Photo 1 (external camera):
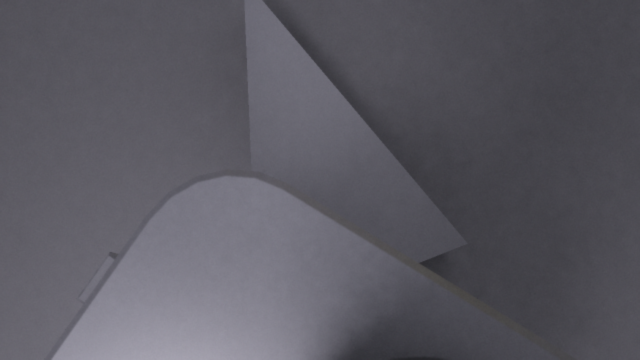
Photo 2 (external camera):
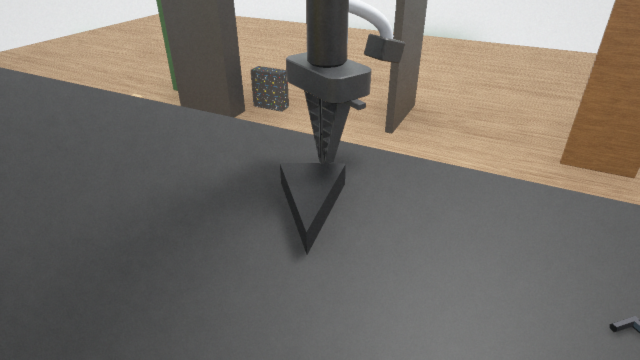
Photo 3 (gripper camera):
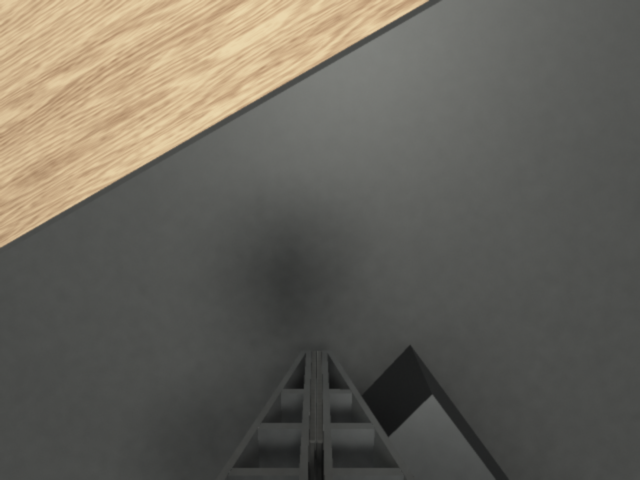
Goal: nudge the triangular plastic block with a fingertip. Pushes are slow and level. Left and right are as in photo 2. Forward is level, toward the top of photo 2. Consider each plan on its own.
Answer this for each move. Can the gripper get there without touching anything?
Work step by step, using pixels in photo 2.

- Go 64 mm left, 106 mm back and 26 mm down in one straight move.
Path of the gripper's tip: [326, 161] to [261, 240]
Height above the table: 13 mm to -13 mm
After 18 mm, a finger hits the triangular plastic block at [318, 163].
Answer: No.

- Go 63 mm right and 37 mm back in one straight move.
Path of the gripper's tip: [326, 161] to [385, 178]
Height above the table: 13 mm to 13 mm
Nothing is in the way.
Answer: Yes.

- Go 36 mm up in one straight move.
Path of the gripper's tip: [326, 161] to [326, 133]
Height above the table: 13 mm to 49 mm
Nothing is in the way.
Answer: Yes.

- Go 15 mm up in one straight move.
Path of the gripper's tip: [326, 161] to [326, 149]
Height above the table: 13 mm to 28 mm
Nothing is in the way.
Answer: Yes.
